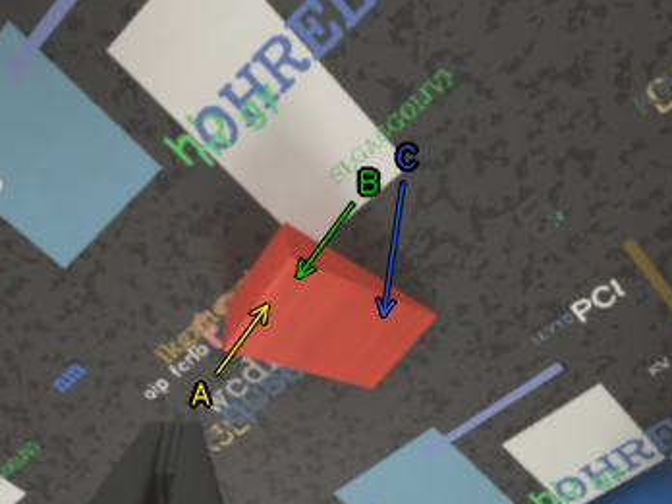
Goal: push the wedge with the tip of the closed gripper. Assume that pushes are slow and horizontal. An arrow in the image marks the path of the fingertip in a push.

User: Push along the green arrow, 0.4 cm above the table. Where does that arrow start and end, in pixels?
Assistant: From (352, 204) to (298, 276)

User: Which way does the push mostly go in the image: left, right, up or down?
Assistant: down

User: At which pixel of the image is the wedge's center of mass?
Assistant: (313, 310)

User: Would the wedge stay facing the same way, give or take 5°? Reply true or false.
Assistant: false
